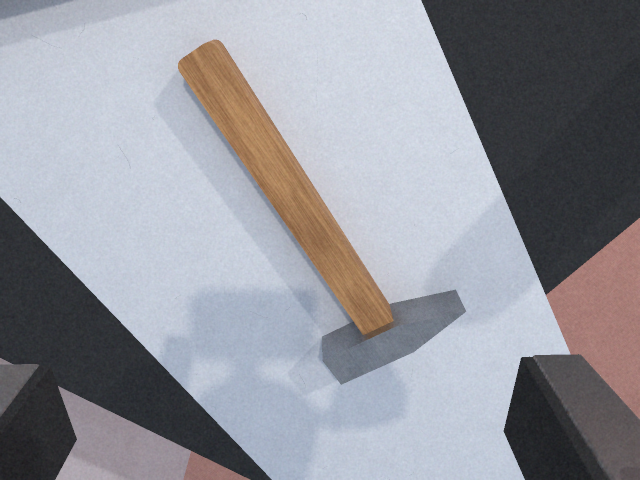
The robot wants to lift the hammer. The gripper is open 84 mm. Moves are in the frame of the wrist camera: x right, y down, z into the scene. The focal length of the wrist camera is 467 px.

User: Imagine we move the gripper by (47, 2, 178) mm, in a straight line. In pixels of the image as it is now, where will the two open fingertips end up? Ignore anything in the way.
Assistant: (318, 296) and (465, 293)

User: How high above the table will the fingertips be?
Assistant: 26 mm

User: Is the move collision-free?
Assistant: Yes

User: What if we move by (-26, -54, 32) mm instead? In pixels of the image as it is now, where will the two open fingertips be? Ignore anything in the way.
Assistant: (34, 148) and (359, 143)

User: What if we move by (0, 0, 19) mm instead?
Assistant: (110, 373) and (477, 367)

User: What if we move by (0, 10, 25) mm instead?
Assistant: (122, 406) and (468, 399)
